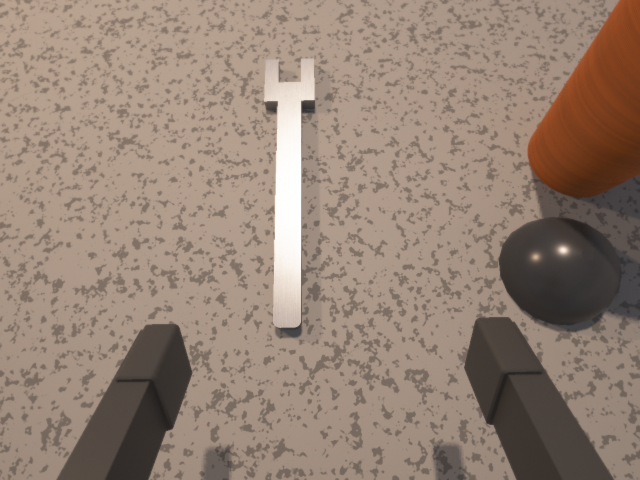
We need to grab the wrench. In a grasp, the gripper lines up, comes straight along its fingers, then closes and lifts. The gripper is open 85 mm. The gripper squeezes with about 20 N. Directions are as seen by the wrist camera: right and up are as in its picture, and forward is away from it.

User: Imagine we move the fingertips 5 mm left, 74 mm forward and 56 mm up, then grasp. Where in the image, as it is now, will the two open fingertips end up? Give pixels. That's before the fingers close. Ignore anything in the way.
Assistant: (228, 194) and (400, 190)

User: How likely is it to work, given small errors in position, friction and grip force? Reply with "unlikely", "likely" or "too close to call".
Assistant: unlikely

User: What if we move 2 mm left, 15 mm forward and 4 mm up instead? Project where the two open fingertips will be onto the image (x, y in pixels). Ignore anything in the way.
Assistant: (196, 326) and (446, 321)

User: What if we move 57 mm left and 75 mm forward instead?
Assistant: (125, 306) and (295, 303)
